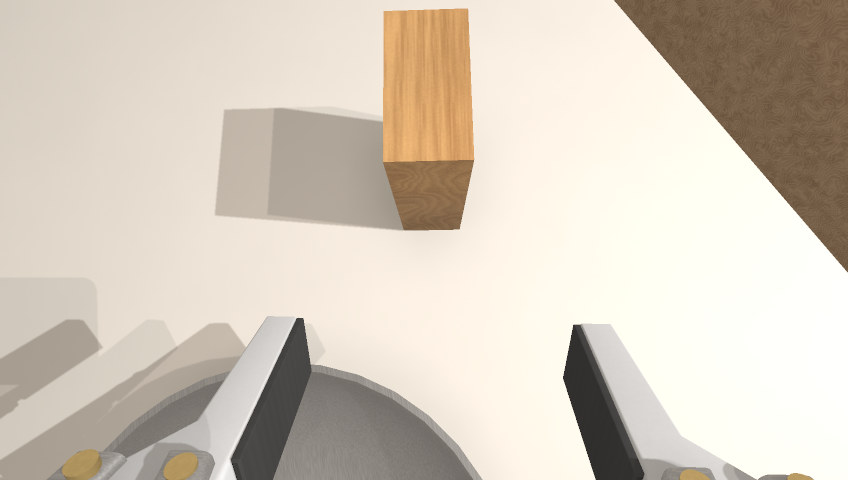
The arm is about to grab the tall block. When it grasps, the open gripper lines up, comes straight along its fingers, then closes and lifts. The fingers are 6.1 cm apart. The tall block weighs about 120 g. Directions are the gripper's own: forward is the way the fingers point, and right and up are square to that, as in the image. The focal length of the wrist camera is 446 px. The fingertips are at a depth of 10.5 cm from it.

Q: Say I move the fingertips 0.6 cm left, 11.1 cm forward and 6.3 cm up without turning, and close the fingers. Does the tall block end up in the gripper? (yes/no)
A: yes

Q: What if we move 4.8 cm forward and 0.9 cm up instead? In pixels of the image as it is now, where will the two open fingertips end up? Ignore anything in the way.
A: (344, 223) and (534, 226)

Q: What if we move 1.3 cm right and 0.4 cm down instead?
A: (365, 360) and (622, 367)

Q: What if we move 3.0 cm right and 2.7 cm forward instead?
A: (434, 283) and (648, 288)

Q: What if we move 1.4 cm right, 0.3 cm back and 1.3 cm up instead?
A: (361, 307) and (646, 314)

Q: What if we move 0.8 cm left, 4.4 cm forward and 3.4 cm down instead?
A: (330, 335) and (500, 339)

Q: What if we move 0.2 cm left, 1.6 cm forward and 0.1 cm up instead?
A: (316, 300) and (545, 305)

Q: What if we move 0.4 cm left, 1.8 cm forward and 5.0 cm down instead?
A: (330, 425) and (518, 431)

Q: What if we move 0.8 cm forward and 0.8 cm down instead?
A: (320, 348) and (554, 354)
